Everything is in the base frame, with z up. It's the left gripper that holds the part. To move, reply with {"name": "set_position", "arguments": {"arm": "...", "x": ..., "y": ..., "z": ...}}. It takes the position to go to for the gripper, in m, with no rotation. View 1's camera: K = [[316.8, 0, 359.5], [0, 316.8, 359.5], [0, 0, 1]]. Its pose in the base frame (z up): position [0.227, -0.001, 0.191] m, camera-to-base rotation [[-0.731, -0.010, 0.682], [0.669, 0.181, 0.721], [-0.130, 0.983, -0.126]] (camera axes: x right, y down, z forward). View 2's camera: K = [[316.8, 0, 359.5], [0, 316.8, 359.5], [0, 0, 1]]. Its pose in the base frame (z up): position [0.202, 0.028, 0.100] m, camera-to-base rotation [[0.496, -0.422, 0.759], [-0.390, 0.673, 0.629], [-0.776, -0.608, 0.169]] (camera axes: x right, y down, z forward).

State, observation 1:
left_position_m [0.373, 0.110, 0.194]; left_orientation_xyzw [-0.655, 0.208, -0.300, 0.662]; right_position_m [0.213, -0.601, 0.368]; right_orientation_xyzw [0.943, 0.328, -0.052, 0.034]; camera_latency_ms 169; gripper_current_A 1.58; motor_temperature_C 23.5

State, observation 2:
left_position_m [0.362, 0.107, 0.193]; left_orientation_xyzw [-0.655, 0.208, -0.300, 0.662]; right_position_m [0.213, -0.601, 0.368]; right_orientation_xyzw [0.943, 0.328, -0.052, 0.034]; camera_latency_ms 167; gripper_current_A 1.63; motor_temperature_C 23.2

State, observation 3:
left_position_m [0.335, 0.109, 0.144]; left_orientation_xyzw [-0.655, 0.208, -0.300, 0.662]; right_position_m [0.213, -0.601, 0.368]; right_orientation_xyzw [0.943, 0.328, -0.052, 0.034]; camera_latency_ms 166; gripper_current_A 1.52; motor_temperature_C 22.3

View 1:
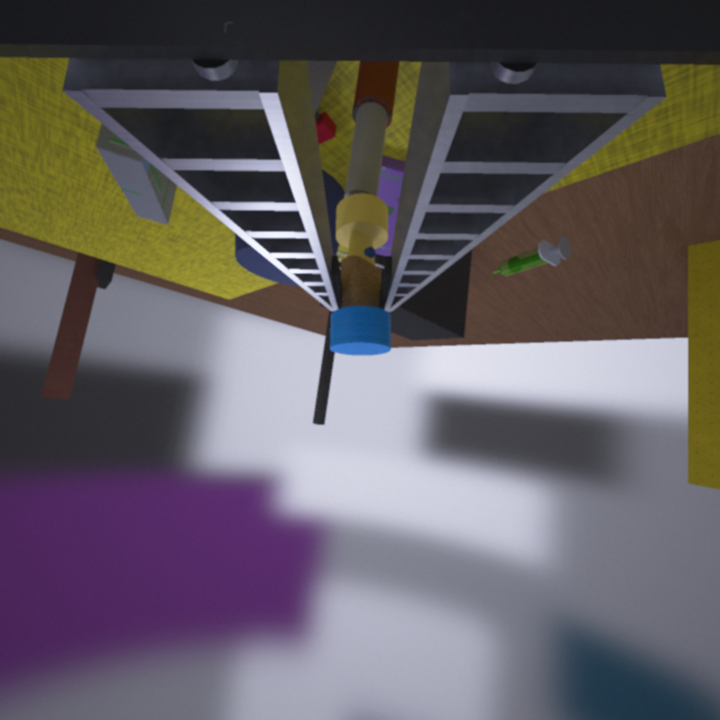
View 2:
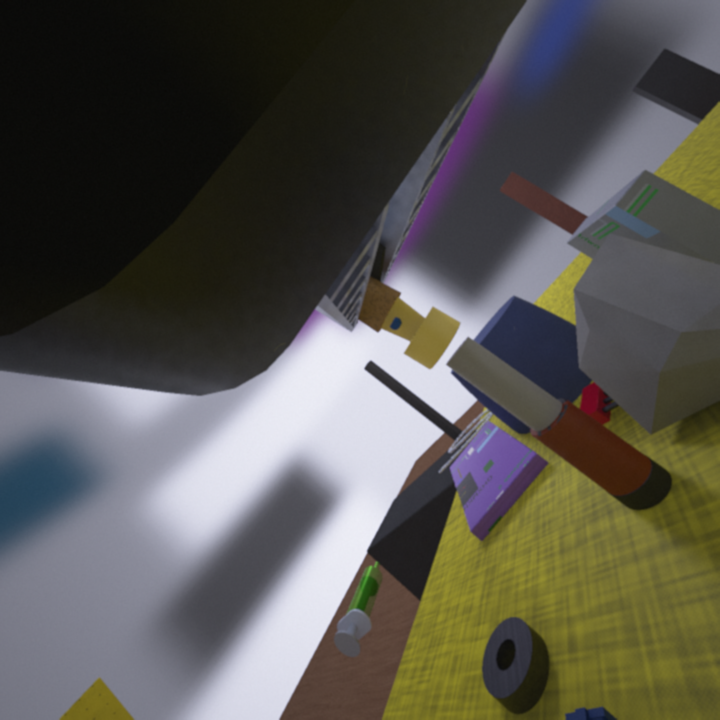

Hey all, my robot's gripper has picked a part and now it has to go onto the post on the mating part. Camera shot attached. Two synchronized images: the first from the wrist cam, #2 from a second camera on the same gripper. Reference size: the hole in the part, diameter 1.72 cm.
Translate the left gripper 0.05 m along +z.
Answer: {"name": "set_position", "arguments": {"arm": "left", "x": 0.335, "y": 0.109, "z": 0.194}}

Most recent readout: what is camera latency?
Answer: 166 ms
